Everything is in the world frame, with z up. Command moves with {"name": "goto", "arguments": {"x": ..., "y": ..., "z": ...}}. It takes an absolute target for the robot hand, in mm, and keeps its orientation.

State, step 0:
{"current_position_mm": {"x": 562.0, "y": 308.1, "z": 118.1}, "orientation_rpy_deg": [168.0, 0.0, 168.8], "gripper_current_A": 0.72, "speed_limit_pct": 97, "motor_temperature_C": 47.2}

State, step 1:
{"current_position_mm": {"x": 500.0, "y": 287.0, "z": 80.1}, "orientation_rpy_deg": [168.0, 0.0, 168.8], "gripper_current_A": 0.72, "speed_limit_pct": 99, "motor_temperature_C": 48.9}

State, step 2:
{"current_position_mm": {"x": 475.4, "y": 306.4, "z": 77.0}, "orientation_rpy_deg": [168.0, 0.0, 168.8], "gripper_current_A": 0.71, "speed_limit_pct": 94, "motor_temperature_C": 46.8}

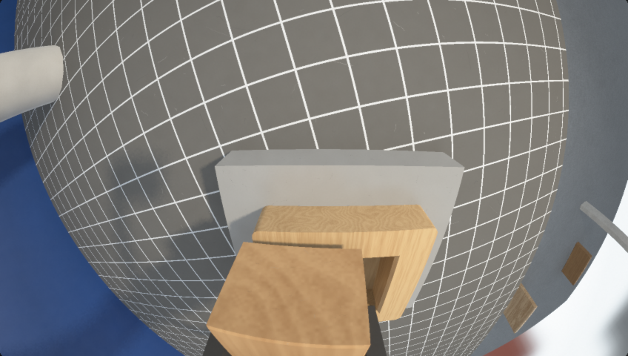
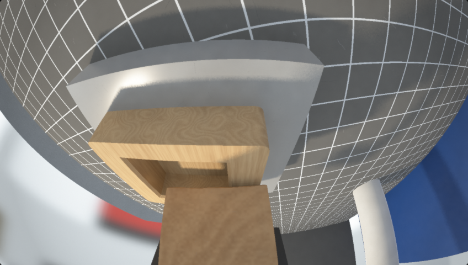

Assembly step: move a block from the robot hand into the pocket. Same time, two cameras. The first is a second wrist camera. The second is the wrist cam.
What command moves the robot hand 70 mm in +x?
{"name": "goto", "arguments": {"x": 545.4, "y": 306.4, "z": 77.0}}
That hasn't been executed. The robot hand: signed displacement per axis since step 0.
{"x": -86.6, "y": -1.7, "z": -41.1}
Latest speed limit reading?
94%
